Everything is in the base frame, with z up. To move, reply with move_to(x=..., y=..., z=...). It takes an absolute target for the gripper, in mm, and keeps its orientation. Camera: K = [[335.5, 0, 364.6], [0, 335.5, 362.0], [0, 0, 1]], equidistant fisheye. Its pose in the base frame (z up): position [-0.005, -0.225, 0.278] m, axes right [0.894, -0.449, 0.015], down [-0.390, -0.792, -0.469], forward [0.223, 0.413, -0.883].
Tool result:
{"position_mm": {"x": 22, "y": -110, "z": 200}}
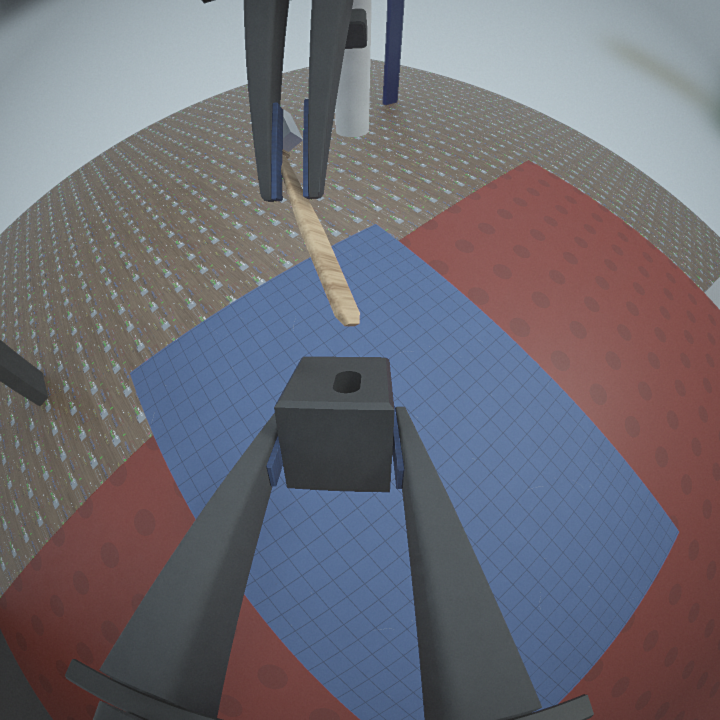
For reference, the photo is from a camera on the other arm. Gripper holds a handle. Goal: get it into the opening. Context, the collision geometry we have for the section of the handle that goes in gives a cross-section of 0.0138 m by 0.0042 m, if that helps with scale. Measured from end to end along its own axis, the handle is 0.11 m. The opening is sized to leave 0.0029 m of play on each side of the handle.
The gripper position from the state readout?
{"x": 22, "y": -110, "z": 200}

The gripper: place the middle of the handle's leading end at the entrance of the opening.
move_to(x=14, y=-121, z=182)
